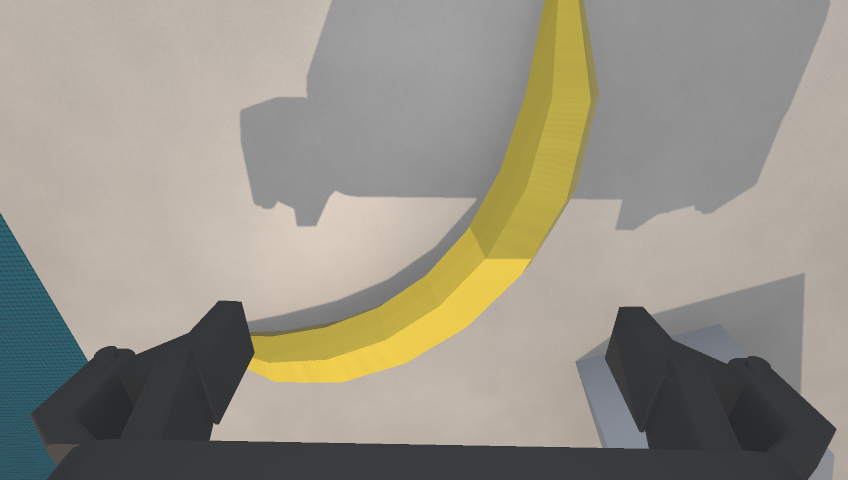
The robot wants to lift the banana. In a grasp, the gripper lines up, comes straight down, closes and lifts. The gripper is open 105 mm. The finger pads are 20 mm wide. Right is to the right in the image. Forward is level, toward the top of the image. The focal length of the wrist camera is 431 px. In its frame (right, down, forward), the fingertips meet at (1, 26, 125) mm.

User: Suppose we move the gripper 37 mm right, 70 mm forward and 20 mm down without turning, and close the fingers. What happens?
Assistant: The fingers miss it, and close on air.

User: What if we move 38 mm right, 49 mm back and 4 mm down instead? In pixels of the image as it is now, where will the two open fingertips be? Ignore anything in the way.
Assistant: (388, 427) and (688, 432)

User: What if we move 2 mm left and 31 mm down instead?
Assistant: (275, 269) and (573, 272)
